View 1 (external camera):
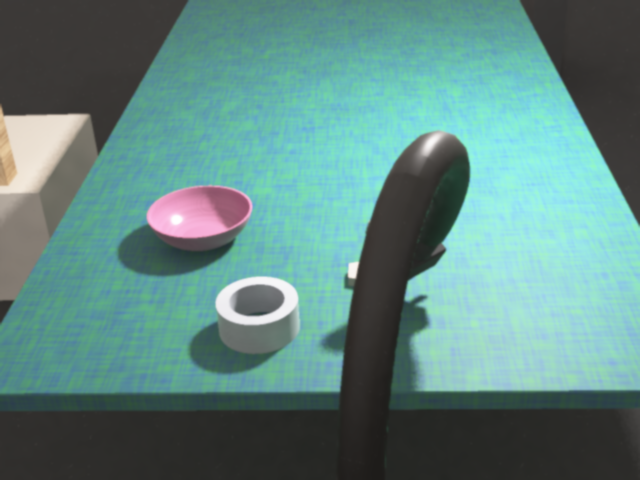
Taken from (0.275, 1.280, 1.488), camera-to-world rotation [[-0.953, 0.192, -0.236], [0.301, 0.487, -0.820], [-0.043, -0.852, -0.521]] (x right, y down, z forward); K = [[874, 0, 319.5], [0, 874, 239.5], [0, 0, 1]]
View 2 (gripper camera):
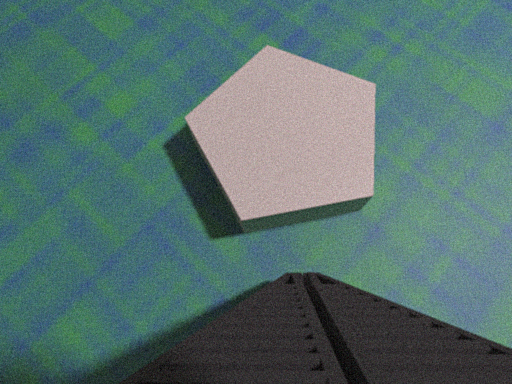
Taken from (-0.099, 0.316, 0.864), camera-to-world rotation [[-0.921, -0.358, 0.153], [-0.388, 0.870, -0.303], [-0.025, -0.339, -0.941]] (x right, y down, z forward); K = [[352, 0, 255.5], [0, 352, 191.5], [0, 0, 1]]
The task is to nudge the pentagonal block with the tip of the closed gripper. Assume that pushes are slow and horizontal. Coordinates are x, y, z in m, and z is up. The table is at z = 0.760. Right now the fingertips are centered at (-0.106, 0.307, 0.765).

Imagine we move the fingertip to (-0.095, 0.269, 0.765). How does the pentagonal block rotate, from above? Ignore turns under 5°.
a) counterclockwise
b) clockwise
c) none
a

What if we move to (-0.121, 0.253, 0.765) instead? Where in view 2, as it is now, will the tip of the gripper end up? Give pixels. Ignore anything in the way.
(410, 149)

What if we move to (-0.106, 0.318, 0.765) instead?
(287, 339)
